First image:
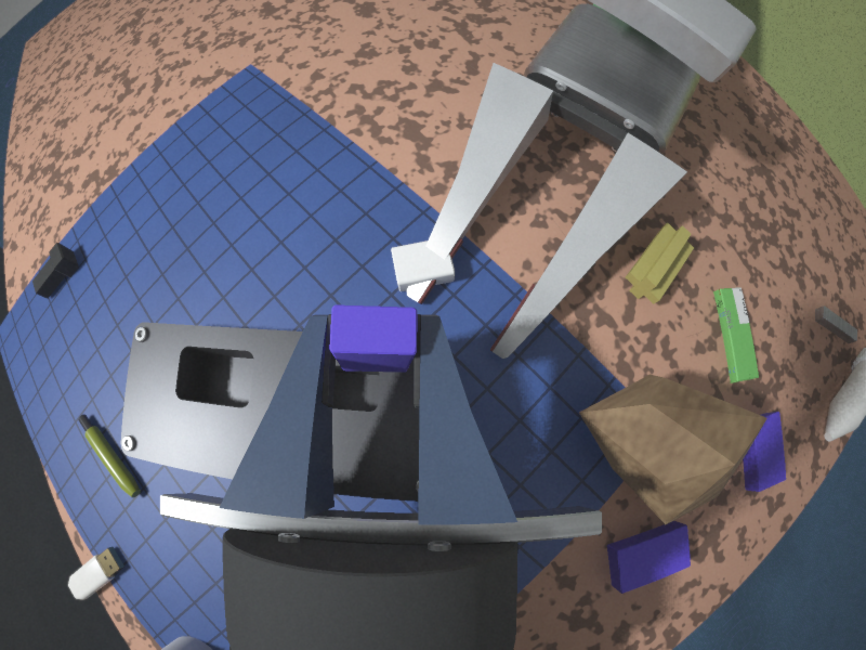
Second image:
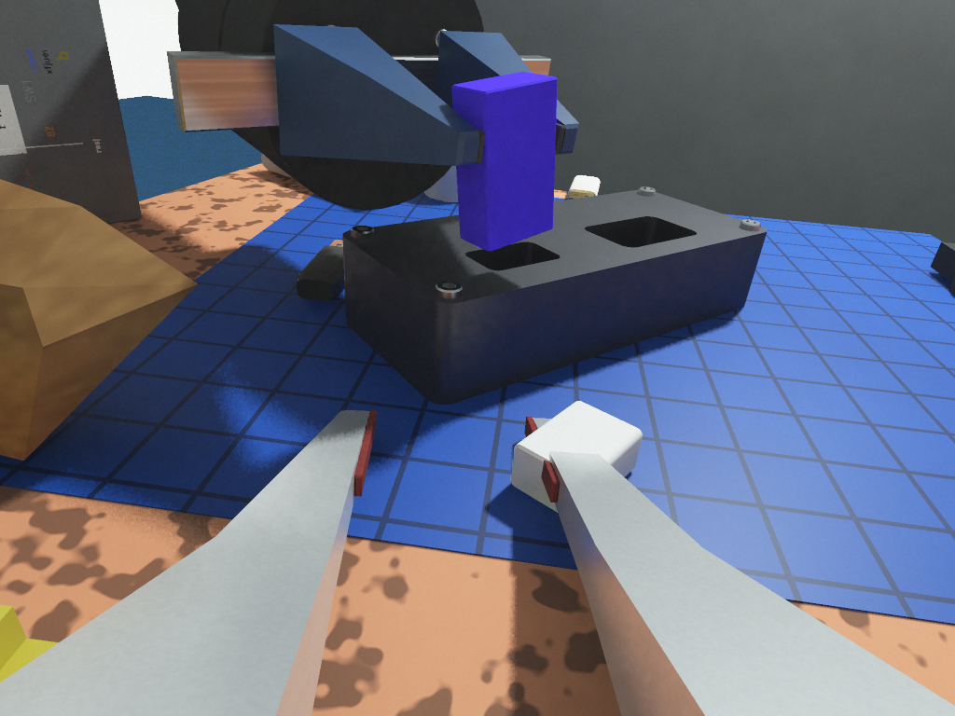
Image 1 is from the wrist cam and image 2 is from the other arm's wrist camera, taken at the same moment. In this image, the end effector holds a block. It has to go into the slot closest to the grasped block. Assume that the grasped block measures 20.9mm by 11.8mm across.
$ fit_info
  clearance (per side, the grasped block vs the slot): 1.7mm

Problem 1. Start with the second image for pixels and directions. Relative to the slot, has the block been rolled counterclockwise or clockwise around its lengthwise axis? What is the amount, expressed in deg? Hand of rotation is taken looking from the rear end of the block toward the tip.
counterclockwise, 3°
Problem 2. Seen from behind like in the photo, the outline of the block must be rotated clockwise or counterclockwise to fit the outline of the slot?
clockwise
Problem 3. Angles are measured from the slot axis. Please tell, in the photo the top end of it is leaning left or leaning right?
left
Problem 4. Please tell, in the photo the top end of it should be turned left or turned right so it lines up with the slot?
right
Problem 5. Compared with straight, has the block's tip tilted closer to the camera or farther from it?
Farther from the camera.
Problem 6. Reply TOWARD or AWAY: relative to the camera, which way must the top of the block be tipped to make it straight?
AWAY
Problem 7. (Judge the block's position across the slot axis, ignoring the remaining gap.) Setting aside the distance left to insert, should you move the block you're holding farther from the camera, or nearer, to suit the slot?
Farther
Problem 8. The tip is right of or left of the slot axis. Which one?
left
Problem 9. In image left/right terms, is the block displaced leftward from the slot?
Yes
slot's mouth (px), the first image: (344, 387)
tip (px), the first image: (375, 353)
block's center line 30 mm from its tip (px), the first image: (374, 333)
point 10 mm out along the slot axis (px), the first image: (337, 384)
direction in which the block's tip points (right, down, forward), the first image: [-0.12, 0.23, 0.96]
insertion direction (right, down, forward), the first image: [0.00, 0.24, 0.97]
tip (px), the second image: (507, 233)
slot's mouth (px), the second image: (513, 255)
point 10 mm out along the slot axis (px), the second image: (516, 220)
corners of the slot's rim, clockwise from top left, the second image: (461, 253), (529, 240), (564, 257), (494, 272)
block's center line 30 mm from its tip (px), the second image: (505, 104)
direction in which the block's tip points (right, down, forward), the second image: [0.04, 0.84, 0.55]
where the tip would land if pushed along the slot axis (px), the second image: (503, 276)
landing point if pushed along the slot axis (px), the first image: (379, 359)
